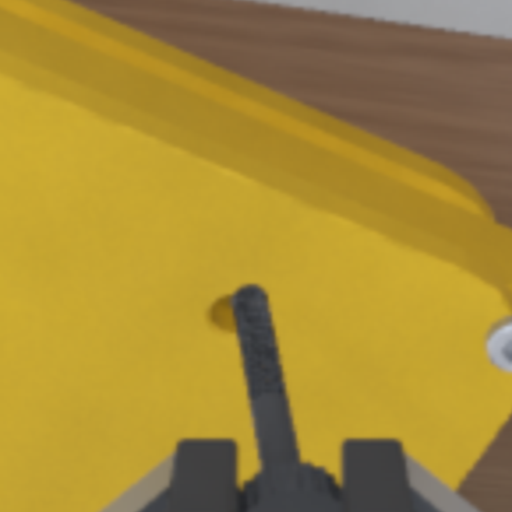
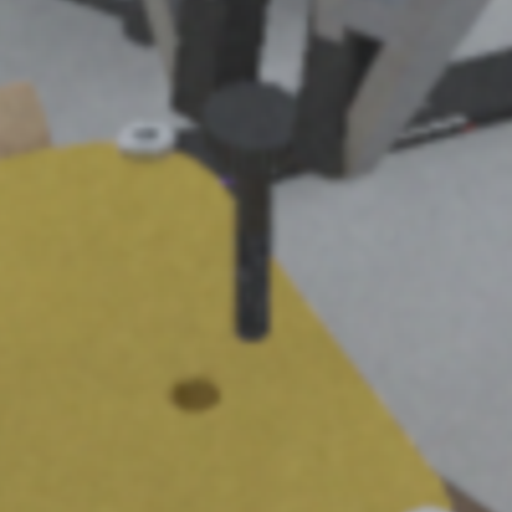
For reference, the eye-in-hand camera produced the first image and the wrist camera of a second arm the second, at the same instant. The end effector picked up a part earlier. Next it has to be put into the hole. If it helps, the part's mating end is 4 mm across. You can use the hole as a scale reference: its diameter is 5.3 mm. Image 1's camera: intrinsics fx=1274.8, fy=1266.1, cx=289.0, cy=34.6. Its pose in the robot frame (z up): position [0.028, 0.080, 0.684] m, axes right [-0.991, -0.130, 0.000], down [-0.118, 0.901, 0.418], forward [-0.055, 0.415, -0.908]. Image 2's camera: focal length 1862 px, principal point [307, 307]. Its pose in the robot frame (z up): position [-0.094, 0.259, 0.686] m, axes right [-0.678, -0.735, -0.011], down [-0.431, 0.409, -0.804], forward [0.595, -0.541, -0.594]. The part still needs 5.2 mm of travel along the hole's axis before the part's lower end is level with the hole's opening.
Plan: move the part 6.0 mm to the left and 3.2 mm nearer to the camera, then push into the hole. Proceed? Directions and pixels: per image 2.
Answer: No. Swing the part's tail end 11° further from the camera, pivoting on its tip. Then make that move, and slide it straight in.
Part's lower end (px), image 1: [249, 296]
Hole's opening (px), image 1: [232, 316]
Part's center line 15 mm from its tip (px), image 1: [269, 402]
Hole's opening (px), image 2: [194, 392]
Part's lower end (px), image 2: [251, 330]
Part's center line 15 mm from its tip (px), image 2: [253, 225]
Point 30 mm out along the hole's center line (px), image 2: [179, 139]
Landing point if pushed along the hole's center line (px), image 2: [252, 370]
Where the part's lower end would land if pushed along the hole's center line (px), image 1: [250, 268]
